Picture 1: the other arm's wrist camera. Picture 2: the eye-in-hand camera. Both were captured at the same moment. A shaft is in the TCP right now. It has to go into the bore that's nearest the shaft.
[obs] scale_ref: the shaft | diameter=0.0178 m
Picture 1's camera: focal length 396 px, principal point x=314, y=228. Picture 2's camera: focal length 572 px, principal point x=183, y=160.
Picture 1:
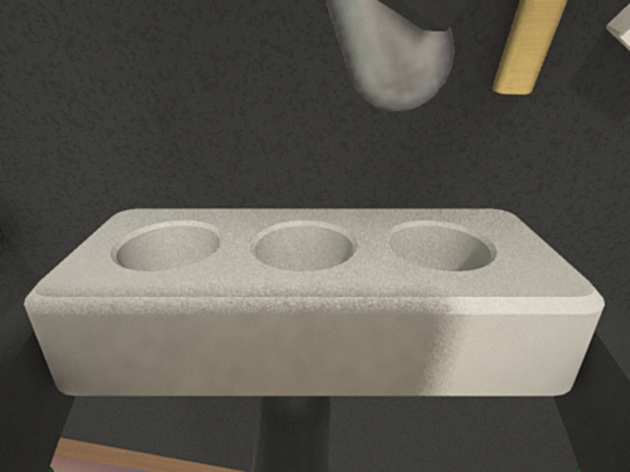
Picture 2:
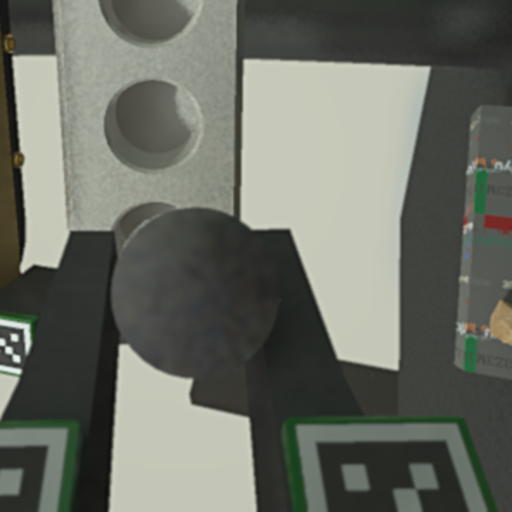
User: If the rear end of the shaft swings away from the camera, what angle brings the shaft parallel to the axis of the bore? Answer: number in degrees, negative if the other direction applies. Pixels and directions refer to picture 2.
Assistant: 21.3

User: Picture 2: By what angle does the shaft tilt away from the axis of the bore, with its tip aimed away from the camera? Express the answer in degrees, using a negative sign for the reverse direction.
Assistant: 21.3

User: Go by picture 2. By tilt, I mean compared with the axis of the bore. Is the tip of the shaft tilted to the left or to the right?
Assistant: The tip is tilted to the left.

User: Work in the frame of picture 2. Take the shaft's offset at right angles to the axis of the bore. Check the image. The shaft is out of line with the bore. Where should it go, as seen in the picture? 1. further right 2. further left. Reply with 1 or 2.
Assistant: 2

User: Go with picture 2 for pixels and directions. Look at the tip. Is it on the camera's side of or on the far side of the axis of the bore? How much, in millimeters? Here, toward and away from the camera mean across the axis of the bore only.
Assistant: camera's side, 7.4 mm

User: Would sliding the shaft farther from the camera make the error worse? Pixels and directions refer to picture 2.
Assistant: No
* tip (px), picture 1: x=413, y=107
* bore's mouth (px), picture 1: x=439, y=242
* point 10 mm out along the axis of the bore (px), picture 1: x=446, y=196
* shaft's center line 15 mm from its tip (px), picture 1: x=388, y=19
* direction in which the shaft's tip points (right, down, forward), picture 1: [0.36, 0.87, 0.33]
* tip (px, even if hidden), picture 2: x=170, y=263
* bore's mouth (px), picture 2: x=156, y=244
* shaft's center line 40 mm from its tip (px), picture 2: x=194, y=289
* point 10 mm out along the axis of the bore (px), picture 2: x=154, y=263
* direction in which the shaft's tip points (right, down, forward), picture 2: [-0.09, 0.11, 0.99]
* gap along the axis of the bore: 25.6 mm
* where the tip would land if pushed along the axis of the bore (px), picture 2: x=171, y=214
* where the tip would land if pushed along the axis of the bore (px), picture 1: x=399, y=234

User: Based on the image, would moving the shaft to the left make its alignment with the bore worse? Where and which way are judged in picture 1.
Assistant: Yes

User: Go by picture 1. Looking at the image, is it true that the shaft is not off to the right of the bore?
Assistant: Yes

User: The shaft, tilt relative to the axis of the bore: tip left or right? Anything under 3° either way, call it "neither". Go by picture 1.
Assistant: right
